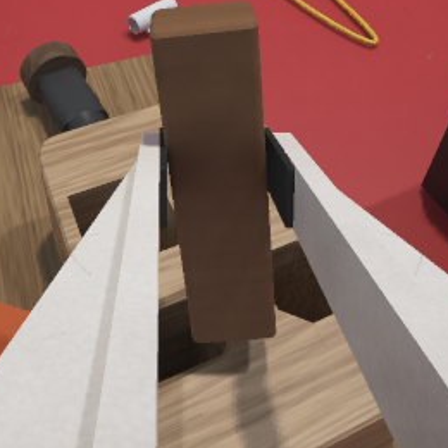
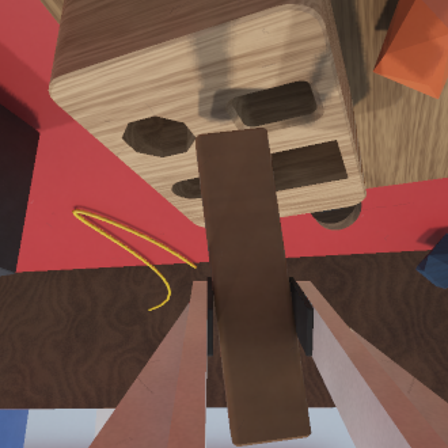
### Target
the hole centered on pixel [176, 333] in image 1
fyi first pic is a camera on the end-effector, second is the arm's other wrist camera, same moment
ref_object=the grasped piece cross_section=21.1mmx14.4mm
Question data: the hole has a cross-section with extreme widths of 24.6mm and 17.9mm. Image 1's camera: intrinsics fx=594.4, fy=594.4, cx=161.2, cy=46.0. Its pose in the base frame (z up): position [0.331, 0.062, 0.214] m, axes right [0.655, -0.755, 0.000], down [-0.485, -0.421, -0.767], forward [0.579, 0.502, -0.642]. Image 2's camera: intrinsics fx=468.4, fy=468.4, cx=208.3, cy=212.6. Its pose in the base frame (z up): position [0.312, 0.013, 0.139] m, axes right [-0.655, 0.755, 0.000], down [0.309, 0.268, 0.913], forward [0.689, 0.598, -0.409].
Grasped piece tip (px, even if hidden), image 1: (232, 318)
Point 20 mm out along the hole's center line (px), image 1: (177, 297)
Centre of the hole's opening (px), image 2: (275, 110)
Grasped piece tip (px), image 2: (229, 137)
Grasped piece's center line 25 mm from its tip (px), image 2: (240, 219)
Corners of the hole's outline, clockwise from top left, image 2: (228, 103), (308, 82), (319, 117), (246, 133)
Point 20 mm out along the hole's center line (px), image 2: (278, 165)
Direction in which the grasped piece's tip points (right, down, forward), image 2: [-0.12, -0.98, 0.15]
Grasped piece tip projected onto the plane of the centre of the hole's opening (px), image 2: (229, 108)
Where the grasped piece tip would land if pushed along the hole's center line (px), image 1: (229, 337)
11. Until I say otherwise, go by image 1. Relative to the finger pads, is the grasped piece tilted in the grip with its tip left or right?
Right
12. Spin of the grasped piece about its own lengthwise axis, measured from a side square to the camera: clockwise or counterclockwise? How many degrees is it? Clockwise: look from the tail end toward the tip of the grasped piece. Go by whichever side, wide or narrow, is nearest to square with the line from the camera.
0°
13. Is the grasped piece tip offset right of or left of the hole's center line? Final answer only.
Right
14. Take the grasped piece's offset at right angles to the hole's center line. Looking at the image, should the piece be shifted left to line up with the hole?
Yes
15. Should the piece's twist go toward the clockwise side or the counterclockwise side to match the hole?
counterclockwise
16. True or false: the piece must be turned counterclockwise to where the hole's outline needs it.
True
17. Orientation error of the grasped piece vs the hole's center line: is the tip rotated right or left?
Right
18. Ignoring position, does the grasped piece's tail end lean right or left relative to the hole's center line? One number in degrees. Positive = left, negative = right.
+9
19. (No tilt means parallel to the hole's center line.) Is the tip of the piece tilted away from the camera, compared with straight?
No
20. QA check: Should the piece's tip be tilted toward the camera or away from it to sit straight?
The tip should be tilted 14° away from the camera.
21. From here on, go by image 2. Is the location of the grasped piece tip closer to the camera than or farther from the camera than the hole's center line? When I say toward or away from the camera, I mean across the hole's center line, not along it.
Closer
